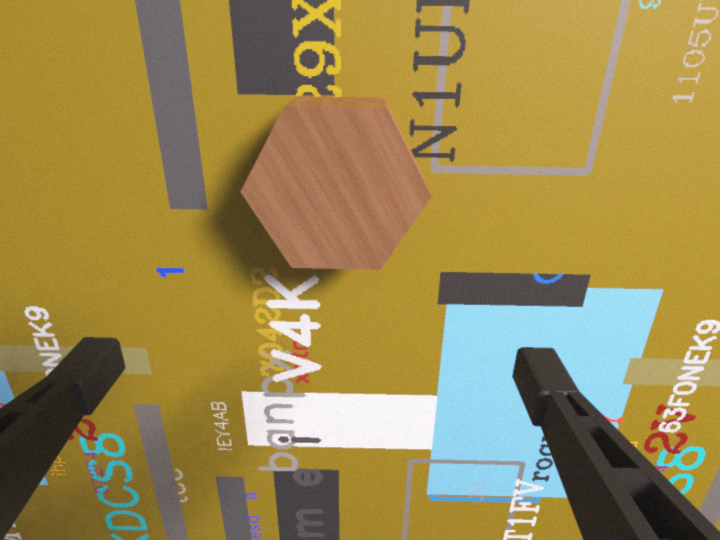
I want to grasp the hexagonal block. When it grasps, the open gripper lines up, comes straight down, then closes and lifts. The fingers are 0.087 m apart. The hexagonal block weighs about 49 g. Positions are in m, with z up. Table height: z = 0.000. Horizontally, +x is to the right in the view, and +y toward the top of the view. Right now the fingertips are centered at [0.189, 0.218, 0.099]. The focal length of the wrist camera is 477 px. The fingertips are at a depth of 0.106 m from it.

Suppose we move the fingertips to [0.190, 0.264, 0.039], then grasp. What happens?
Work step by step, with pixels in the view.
Open fingertips: [186, 104] and [482, 109]
Their height above the table: 0.039 m
Way in: clear.
Between the pads: nothing. They close 0.009 m short of it.
Answer: The fingers miss it, and close on air.
